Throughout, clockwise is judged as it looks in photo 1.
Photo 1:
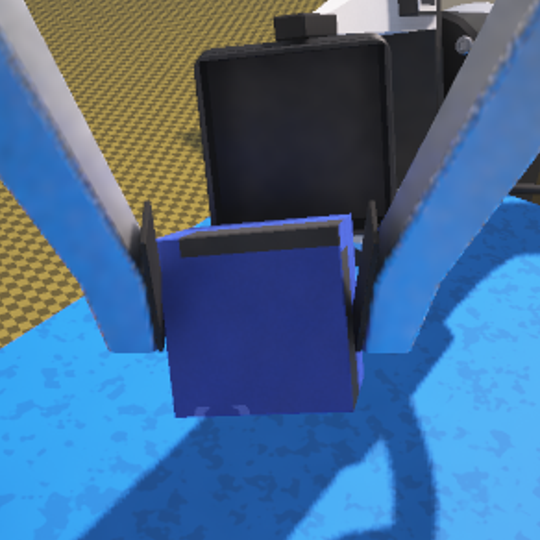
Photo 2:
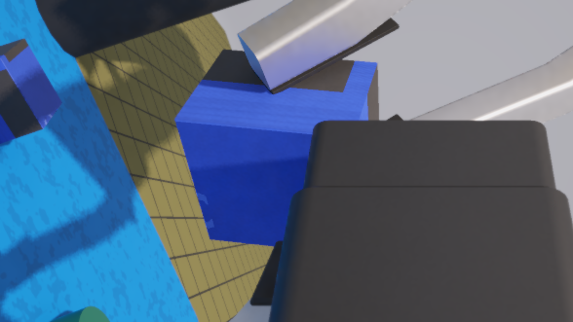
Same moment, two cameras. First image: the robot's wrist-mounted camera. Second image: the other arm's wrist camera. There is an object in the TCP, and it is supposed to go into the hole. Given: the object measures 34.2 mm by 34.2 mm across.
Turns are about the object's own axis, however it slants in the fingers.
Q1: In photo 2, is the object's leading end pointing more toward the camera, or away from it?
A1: Toward
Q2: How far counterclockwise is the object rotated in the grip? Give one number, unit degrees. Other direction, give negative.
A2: 5.7
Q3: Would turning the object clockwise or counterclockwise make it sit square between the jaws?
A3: Clockwise
